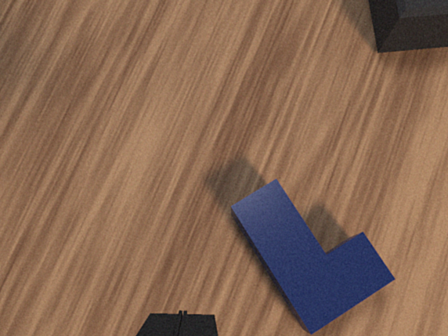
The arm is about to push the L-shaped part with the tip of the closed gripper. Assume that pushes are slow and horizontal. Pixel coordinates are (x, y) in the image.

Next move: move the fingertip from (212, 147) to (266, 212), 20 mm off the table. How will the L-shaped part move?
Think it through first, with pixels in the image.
In the image, it goes mostly down.
The center of mass is at (304, 258).
The push's line passes through the center of mass.
Pushing down, through the center of mass, slides it with almost no turn.
Answer: It slides along with almost no turn.
